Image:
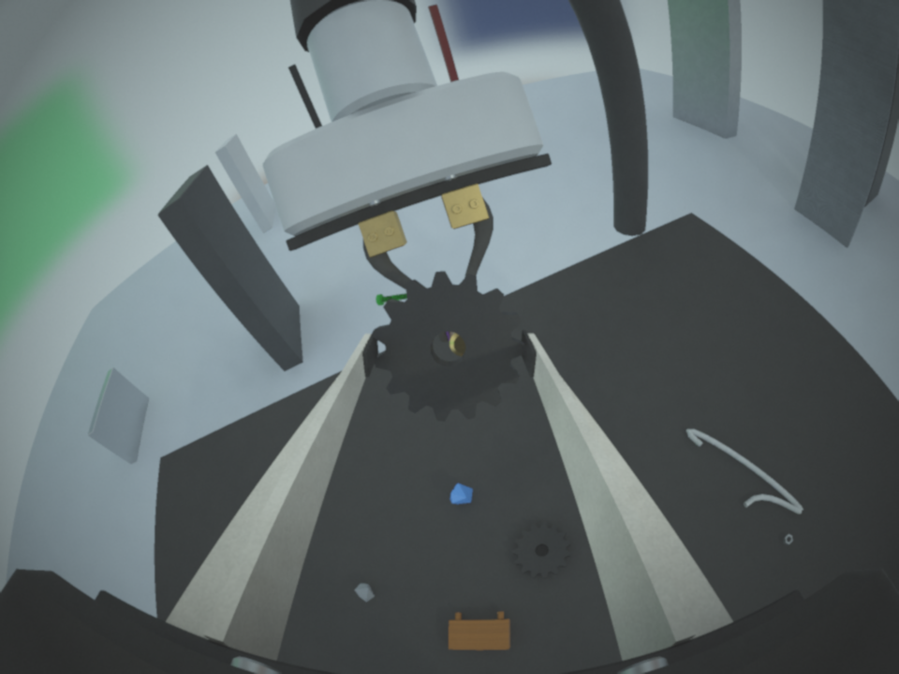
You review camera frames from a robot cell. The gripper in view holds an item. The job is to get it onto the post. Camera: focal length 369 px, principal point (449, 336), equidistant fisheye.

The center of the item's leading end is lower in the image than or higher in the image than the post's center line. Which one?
higher
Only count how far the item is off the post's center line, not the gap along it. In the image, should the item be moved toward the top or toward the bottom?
Bottom
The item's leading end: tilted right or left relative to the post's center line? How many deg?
right, 3°
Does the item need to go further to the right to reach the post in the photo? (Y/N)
Y
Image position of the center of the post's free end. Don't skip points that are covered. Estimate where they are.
(463, 344)
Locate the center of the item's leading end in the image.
(449, 344)
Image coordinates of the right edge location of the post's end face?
(472, 344)
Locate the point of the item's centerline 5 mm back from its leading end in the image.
(448, 347)
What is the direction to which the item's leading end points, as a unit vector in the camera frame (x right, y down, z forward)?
[0.06, -0.16, 0.99]
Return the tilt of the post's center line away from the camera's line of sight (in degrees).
11°
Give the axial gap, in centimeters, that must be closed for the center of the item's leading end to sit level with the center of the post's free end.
Can't tell exactly from nearly end-on: roughly 0.70 to 2.30 cm. A look from the side would settle it.
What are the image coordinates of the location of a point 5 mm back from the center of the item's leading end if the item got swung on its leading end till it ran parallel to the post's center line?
(449, 347)
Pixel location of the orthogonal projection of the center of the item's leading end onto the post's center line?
(464, 351)
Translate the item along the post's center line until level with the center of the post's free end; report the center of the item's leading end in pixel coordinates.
(449, 338)
